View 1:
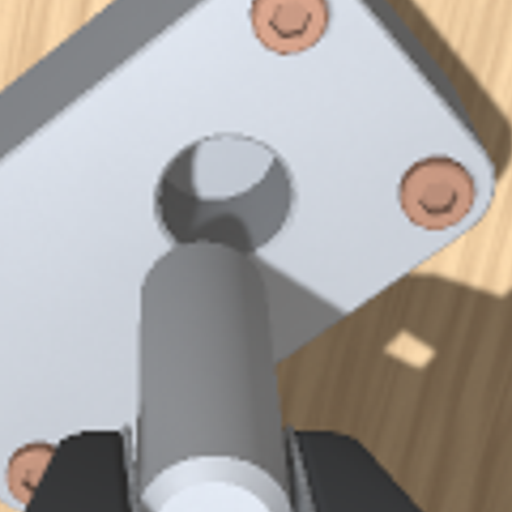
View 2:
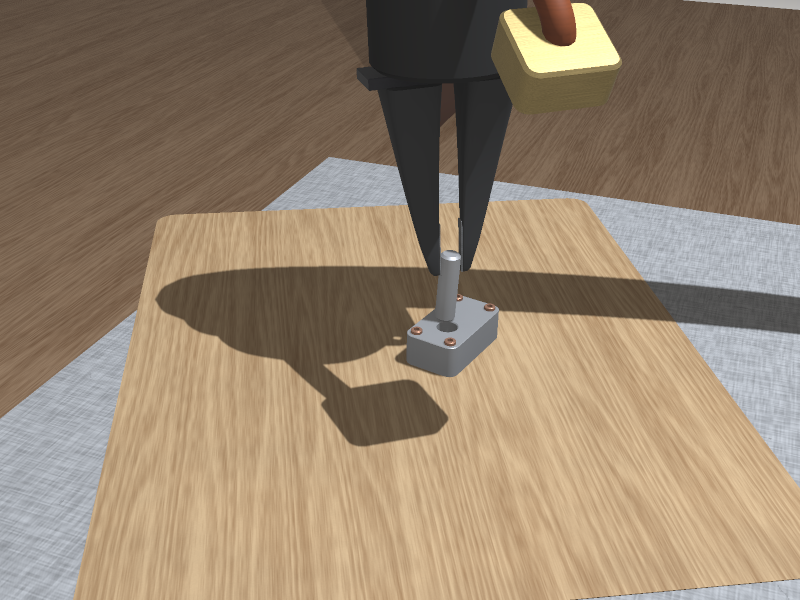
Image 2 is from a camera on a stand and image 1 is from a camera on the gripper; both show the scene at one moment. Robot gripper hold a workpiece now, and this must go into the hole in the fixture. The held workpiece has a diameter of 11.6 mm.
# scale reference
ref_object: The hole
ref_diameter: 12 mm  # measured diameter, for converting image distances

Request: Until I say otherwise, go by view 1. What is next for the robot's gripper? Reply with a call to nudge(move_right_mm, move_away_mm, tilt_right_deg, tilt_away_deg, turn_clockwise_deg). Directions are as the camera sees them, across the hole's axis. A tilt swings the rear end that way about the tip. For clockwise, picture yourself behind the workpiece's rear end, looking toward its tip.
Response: nudge(3.3, -8.7, 2, 2, 0)
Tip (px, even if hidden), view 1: x=202, y=293
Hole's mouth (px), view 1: x=225, y=201
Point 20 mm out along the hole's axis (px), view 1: x=243, y=301
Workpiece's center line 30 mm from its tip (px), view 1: x=210, y=454
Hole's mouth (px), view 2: x=447, y=326
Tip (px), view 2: x=444, y=317
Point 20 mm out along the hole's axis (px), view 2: x=448, y=295
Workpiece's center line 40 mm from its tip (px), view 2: x=450, y=256
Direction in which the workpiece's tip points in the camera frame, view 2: [-0.06, 0.86, 0.50]
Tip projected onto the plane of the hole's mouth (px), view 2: x=444, y=318
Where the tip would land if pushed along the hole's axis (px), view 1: x=202, y=291
